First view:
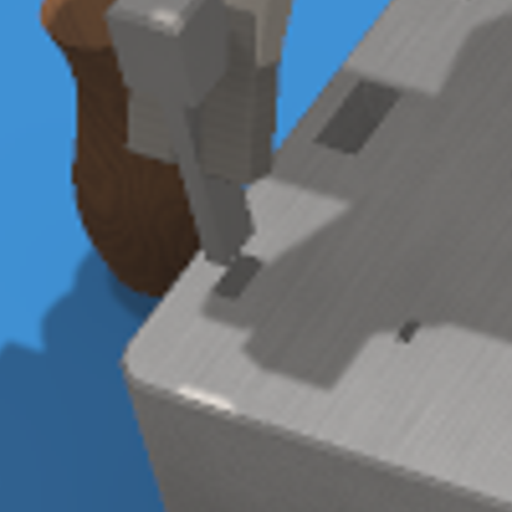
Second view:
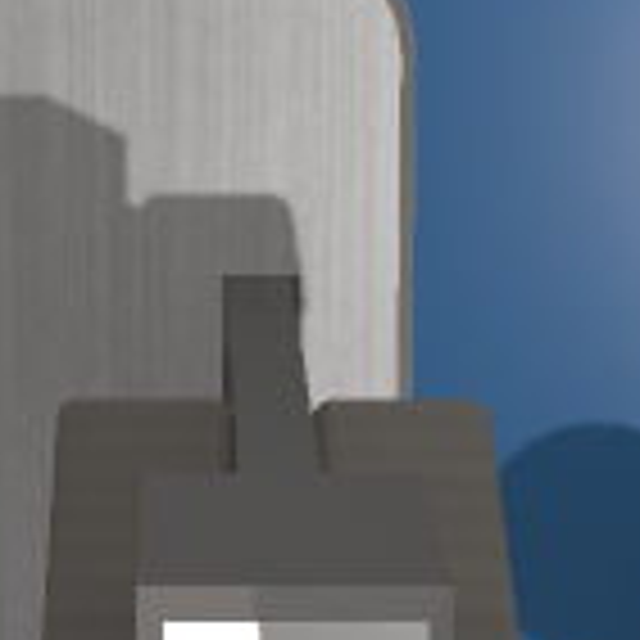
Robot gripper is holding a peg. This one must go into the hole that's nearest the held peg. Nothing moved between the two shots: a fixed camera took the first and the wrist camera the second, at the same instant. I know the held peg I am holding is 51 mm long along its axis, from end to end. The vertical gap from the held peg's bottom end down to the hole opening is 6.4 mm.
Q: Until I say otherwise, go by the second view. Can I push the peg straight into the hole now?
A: Yes. It's lined up and straight, so slide it straight in.
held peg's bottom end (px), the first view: (231, 246)
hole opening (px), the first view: (238, 276)
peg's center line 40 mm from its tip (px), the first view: (176, 52)
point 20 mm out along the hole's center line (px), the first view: (213, 183)
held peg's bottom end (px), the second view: (263, 383)
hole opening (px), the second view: (262, 351)
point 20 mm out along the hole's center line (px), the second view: (267, 448)
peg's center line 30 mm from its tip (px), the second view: (278, 557)
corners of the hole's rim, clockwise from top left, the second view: (223, 275), (301, 275), (300, 426), (223, 426)
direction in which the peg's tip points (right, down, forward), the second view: [0.00, -0.14, 0.99]
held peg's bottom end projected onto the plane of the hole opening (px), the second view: (261, 355)
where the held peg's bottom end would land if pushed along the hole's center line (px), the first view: (239, 275)
